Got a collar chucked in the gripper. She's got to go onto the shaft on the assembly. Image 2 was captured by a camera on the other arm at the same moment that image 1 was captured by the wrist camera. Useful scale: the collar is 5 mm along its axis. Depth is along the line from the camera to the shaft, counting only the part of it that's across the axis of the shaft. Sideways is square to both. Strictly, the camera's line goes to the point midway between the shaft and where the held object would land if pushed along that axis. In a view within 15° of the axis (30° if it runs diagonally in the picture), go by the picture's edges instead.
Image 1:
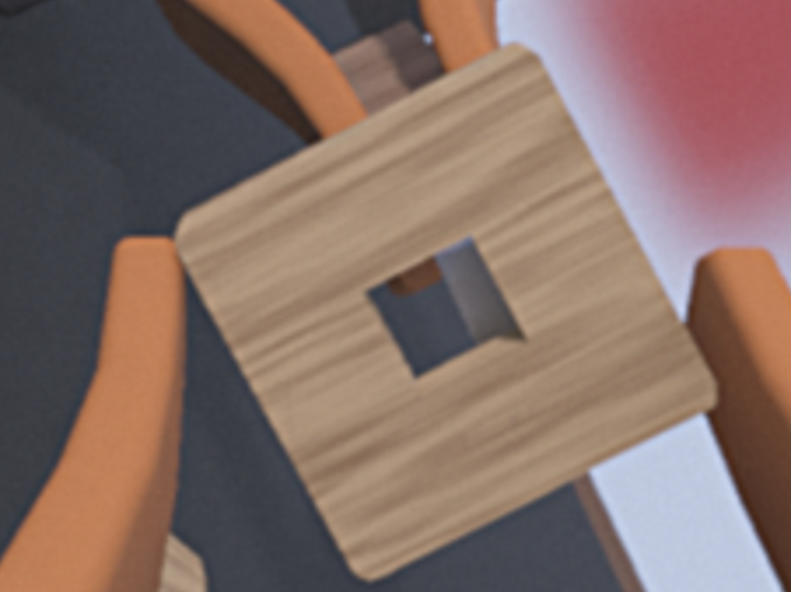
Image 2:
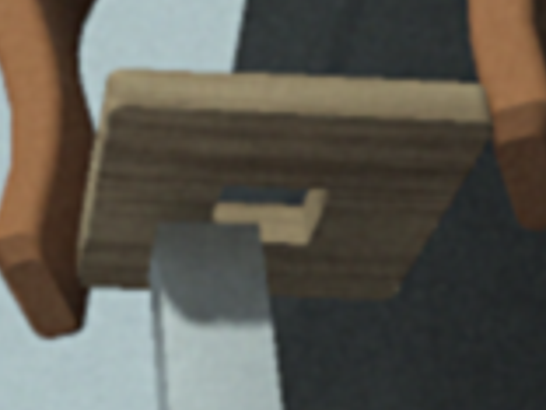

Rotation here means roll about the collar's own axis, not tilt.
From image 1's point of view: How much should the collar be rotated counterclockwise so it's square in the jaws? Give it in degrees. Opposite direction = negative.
-29
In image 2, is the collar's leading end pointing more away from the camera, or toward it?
toward
